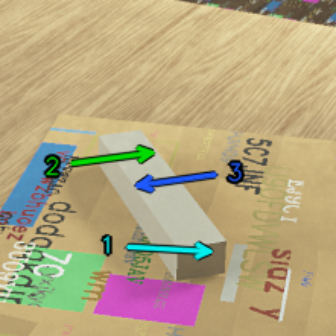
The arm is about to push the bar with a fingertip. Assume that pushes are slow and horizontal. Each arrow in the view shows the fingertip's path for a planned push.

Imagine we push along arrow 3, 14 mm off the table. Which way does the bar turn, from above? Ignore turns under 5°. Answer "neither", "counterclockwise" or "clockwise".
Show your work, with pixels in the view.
The push goes from (214, 174) to (138, 185).
In the view, it goes mostly left.
The center of mass is at (157, 199). Projected to the push's height, it's at (157, 194).
The push's line passes above the center of mass.
Pushing left, above the center of mass, turns it counterclockwise.
Answer: counterclockwise
